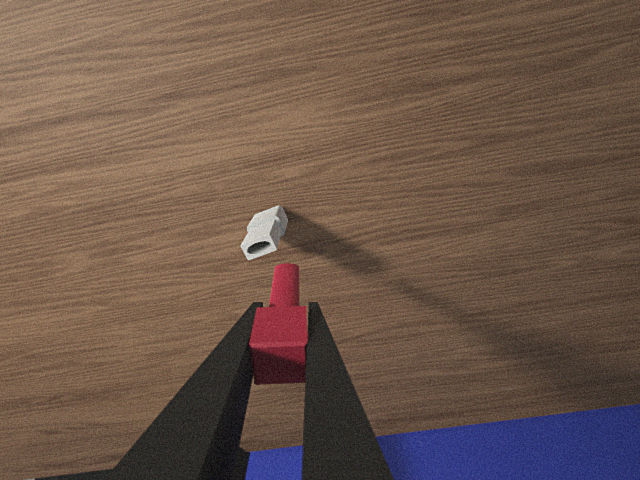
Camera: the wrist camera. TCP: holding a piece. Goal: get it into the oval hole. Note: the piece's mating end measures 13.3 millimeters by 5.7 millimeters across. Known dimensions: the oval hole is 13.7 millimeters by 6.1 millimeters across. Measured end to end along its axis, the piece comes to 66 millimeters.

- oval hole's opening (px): [258, 247]
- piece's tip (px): [287, 267]
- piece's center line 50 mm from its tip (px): [282, 331]
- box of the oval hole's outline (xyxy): [246, 241, 270, 254]
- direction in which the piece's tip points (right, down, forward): [-0.05, -0.41, 0.91]
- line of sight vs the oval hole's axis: 26.6°
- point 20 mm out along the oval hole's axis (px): [251, 265]
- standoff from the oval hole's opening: 1.6 mm
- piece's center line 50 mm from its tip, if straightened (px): [275, 330]
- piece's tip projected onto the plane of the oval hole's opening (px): [287, 266]

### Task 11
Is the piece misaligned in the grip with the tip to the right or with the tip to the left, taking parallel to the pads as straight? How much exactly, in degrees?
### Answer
left, 2.9°

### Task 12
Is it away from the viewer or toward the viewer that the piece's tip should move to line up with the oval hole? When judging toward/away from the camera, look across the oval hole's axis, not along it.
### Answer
toward

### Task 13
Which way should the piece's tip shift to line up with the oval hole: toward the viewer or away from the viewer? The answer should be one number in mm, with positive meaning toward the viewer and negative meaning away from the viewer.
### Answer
6.1

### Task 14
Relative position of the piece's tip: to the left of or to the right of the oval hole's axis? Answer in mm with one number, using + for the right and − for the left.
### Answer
17.4

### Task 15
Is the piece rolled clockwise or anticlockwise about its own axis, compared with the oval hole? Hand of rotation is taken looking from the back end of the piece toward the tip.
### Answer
clockwise

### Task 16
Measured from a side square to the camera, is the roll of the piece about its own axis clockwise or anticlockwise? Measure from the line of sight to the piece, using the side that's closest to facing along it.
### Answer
anticlockwise

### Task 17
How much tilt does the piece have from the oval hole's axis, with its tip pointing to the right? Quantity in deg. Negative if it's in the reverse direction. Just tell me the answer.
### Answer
-3.0

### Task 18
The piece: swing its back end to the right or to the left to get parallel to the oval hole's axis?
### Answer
left
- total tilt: 3.0°
